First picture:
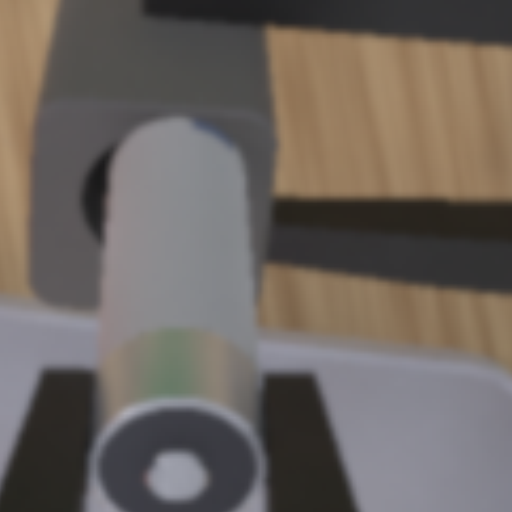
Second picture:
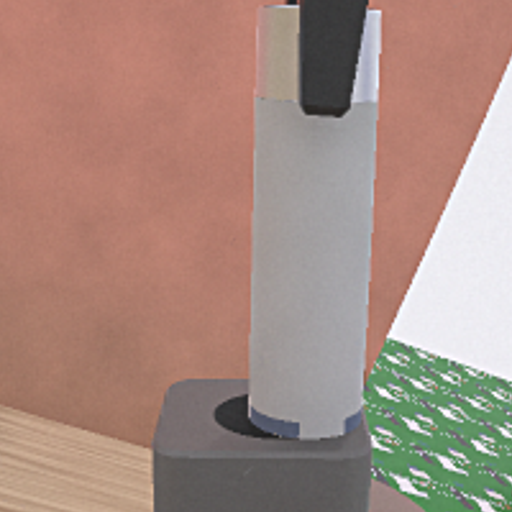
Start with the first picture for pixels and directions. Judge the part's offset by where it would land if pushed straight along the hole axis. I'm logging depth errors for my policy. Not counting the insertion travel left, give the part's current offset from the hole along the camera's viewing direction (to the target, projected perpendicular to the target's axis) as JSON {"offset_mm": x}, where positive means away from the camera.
{"offset_mm": -4}
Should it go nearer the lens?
No
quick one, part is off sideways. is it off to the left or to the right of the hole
to the right
